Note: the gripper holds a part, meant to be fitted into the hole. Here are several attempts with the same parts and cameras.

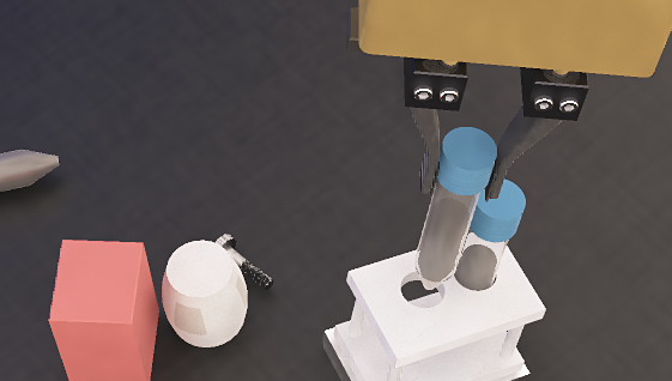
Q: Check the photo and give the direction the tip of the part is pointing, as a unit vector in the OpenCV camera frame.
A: [-0.13, 0.58, 0.81]

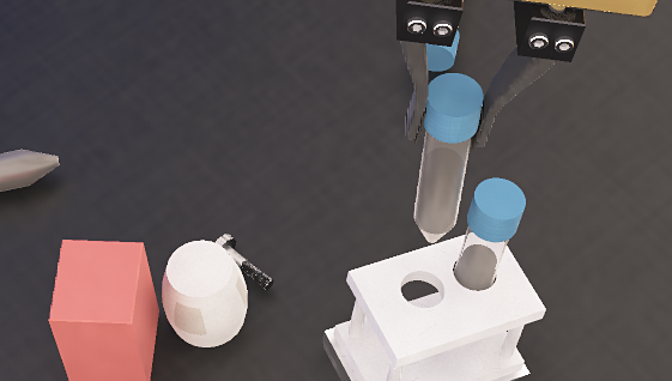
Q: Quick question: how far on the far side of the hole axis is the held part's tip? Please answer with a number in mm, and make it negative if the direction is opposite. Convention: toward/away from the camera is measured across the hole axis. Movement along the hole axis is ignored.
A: 6
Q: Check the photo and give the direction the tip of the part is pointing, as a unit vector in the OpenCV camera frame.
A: [-0.05, 0.57, 0.82]

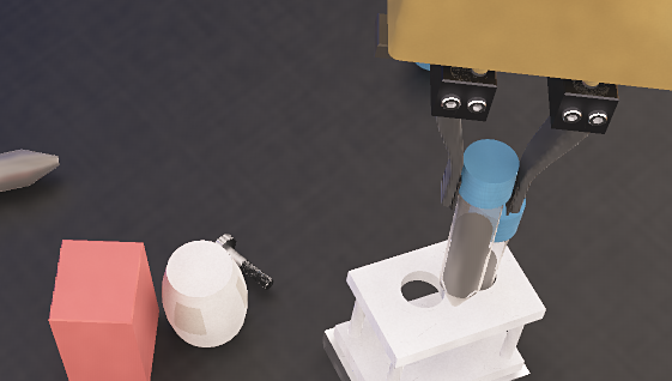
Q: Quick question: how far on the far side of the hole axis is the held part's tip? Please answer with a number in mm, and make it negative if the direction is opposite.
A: -7
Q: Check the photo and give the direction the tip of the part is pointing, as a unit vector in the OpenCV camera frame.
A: [-0.10, 0.59, 0.80]

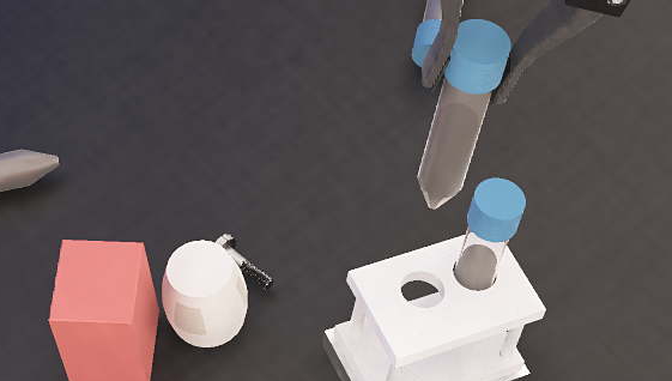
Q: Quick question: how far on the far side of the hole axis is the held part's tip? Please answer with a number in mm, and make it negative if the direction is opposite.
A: -10
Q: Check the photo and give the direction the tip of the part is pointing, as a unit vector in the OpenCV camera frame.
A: [-0.14, 0.59, 0.80]

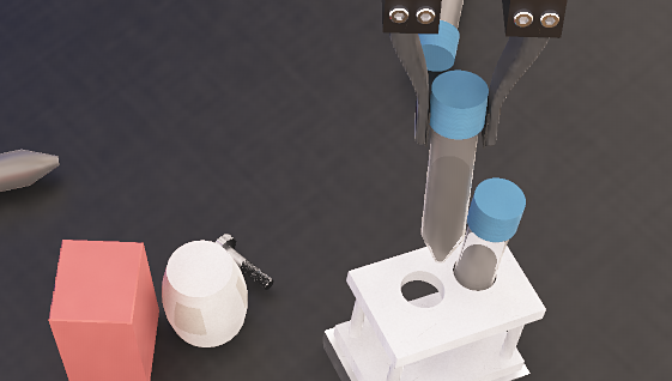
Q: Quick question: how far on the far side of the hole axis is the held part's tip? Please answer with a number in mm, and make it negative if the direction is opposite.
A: -3
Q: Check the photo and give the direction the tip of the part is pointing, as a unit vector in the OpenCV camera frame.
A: [-0.04, 0.68, 0.73]

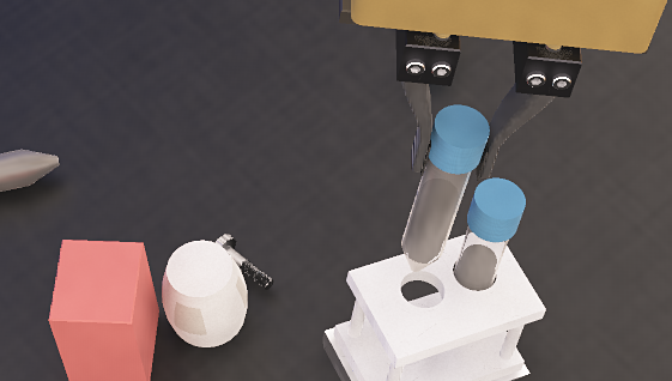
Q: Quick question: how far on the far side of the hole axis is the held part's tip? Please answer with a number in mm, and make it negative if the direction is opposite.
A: 1
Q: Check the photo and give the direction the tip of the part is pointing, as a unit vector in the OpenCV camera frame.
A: [-0.16, 0.58, 0.80]

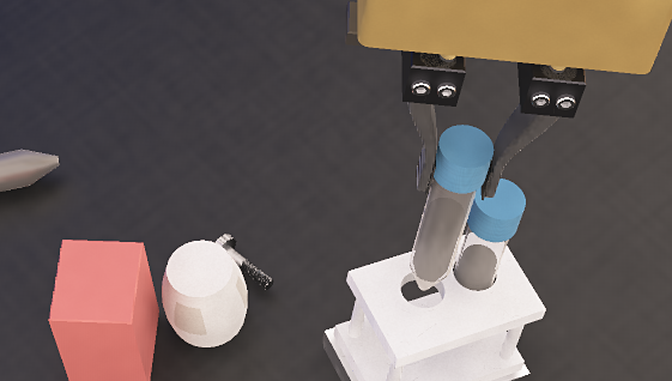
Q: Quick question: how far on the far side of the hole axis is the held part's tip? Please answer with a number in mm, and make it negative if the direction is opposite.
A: 0
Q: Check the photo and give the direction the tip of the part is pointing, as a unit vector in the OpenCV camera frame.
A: [-0.14, 0.59, 0.80]
